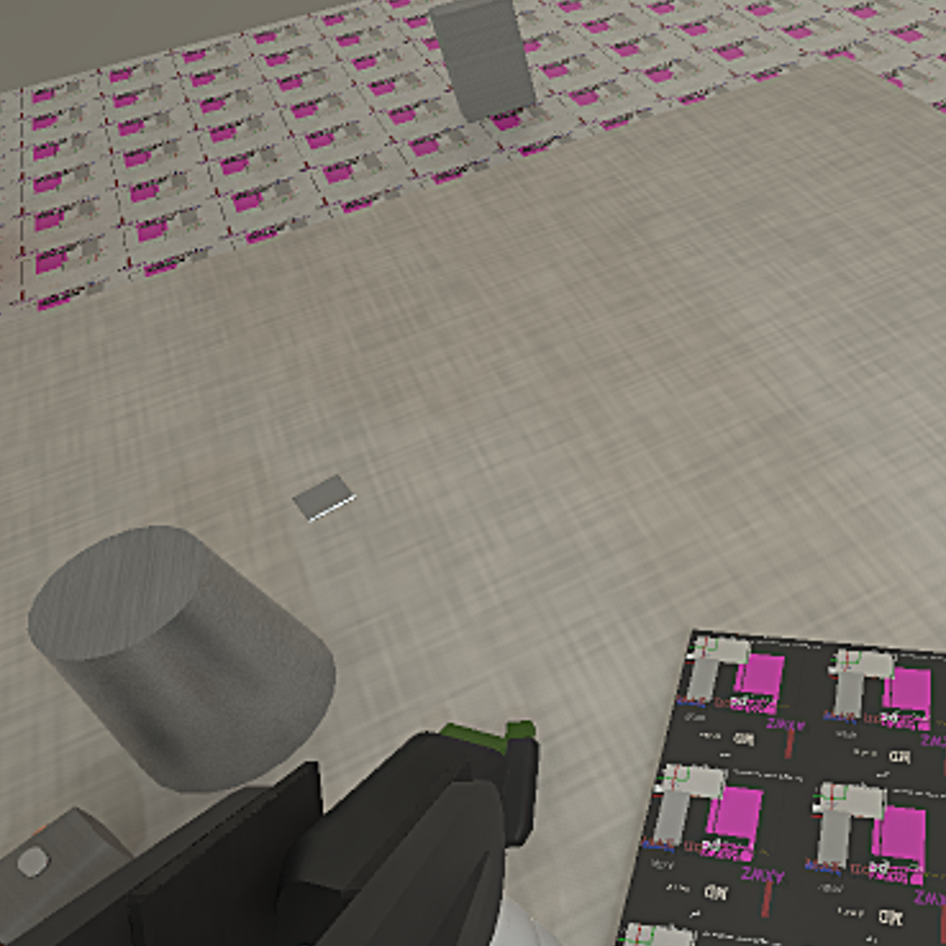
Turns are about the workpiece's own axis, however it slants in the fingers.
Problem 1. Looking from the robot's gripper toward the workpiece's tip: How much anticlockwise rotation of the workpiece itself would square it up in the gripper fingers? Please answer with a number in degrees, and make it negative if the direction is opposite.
17
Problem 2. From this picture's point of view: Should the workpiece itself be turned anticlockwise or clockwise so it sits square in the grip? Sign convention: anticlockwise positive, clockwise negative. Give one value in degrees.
17
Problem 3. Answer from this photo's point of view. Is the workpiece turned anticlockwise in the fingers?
No
